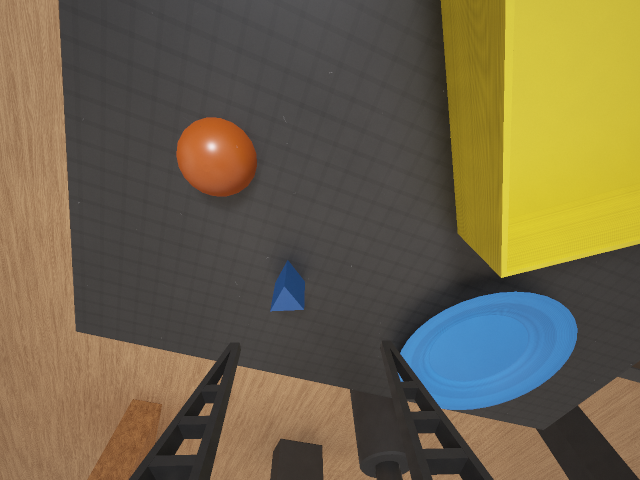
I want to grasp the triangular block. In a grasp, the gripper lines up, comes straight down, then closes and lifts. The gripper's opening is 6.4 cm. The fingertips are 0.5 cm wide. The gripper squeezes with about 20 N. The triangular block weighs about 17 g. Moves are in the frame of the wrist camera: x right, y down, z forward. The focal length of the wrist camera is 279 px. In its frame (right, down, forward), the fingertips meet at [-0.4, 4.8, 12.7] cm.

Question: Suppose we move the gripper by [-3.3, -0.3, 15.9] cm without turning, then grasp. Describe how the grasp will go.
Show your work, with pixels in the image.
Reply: Open fingertips: [252, 284] and [315, 284]
Their height above the table: 0.6 cm
Way in: clear.
The fingers overlap it by 3.6 cm from their tips.
Width at the pads: 3.0 cm
Once gripped, the pads press on it head-on.
Weight: about 17 g
Center of mass: [287, 287], 0.9 cm horizontally from the middle of where it's gripped
The pads can hold that.
Answer: It's held firmly, and lifts cleanly.
